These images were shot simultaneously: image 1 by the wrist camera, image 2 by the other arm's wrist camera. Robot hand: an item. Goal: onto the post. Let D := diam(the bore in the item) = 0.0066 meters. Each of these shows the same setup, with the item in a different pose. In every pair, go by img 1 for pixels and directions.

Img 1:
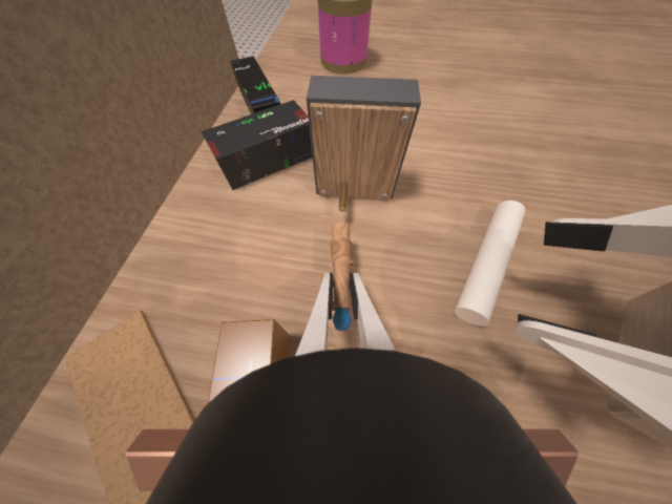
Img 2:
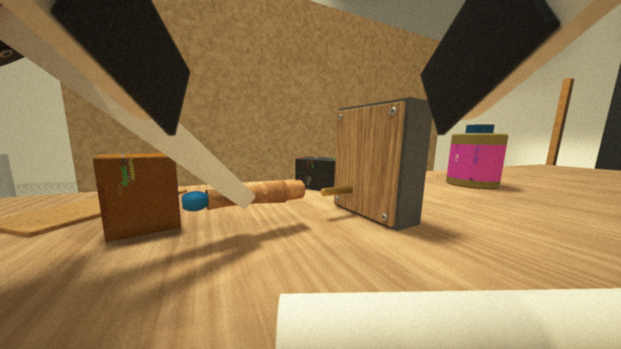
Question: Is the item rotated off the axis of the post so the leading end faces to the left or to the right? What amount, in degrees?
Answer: left, 4 degrees
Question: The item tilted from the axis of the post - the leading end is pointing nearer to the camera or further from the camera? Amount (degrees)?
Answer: further, 1 degree
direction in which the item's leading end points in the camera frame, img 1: [0.00, -0.87, 0.49]
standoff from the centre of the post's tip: 18.3 mm

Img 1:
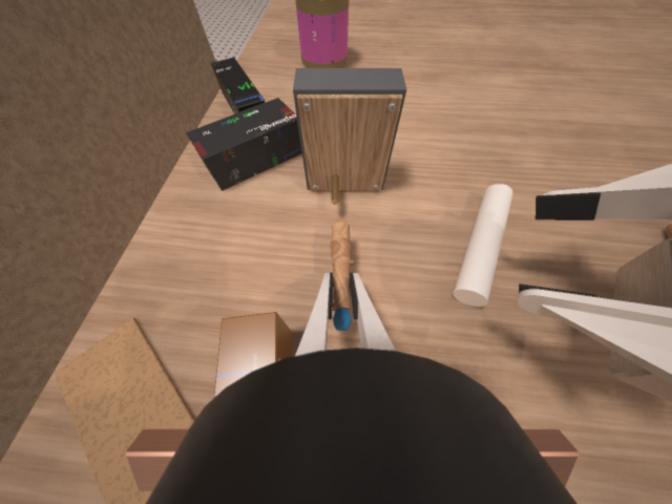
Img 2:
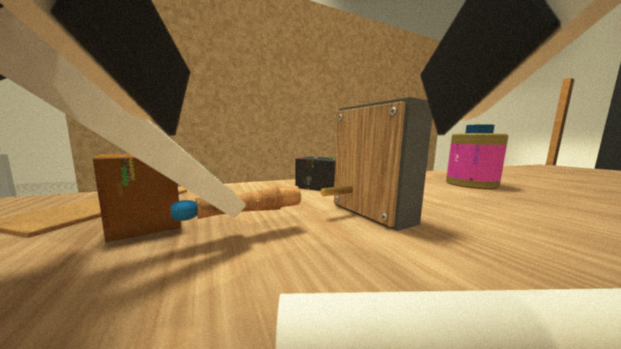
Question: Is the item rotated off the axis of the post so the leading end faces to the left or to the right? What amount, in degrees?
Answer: 0 degrees
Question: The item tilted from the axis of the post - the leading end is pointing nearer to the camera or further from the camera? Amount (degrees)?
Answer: 0 degrees
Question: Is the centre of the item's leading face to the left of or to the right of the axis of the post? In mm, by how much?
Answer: right, 4.0 mm
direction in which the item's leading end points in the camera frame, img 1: [0.00, -0.88, 0.48]
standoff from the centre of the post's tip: 23.3 mm

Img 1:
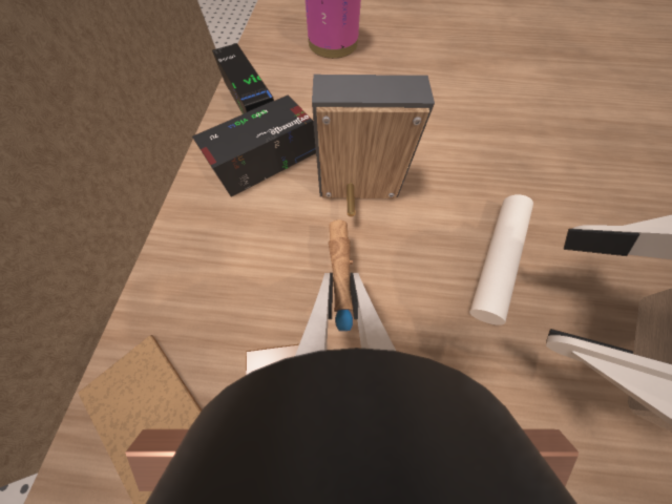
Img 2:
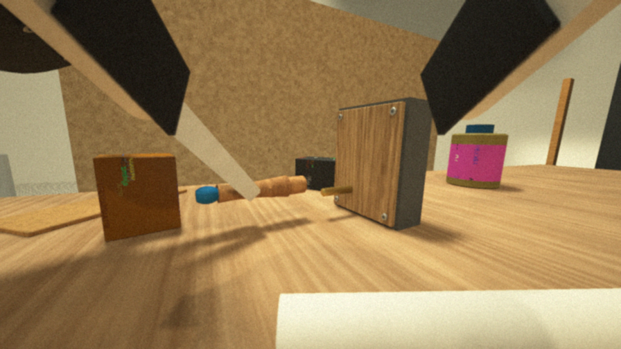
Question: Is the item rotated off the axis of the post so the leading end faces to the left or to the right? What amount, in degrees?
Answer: left, 3 degrees
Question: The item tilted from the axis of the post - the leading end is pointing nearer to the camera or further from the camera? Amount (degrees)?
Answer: 0 degrees
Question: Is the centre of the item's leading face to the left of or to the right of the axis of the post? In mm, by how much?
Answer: left, 9.7 mm
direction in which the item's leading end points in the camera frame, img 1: [-0.05, -0.91, 0.40]
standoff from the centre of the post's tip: 11.0 mm

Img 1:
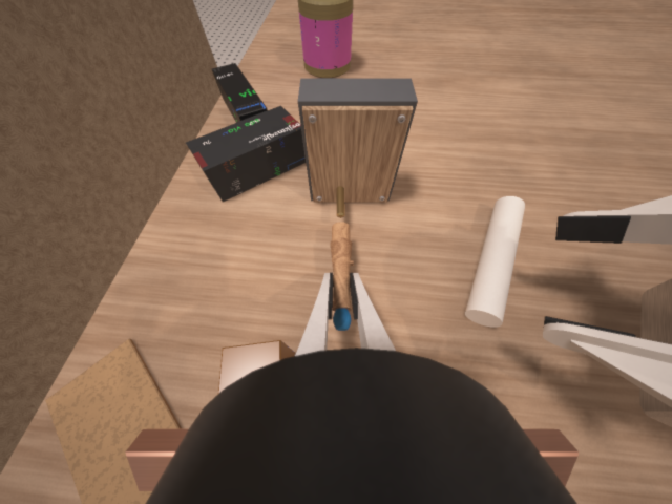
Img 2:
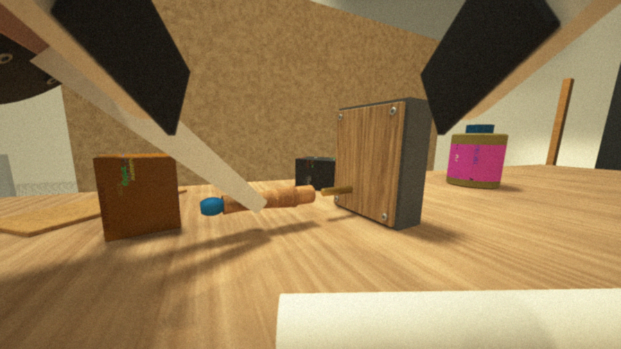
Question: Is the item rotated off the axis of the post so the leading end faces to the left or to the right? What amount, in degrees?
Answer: 0 degrees
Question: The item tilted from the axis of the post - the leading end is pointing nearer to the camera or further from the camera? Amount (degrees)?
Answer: 0 degrees
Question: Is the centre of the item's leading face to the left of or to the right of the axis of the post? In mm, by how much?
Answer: 0.0 mm
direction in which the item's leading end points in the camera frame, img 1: [0.00, -0.87, 0.49]
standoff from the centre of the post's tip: 9.4 mm

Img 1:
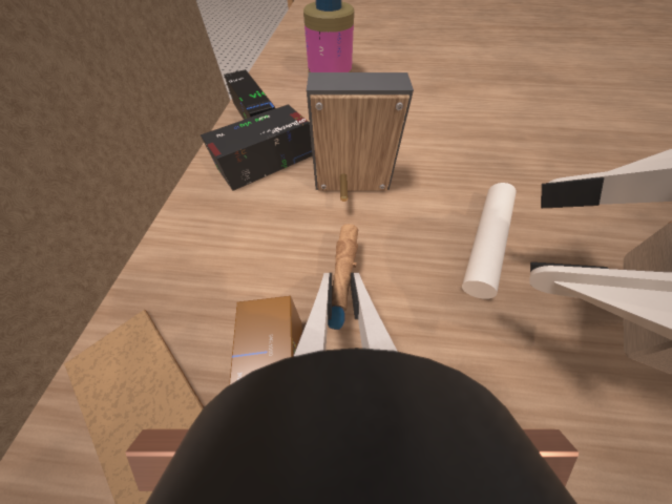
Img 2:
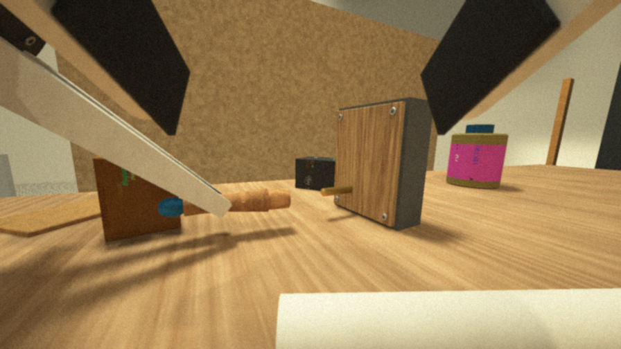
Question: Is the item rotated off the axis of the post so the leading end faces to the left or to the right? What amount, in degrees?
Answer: right, 9 degrees
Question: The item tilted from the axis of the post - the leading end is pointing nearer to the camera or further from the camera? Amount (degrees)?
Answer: further, 1 degree
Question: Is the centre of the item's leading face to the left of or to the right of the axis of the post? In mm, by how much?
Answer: right, 3.6 mm
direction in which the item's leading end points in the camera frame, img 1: [0.15, -0.83, 0.53]
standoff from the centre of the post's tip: 29.7 mm
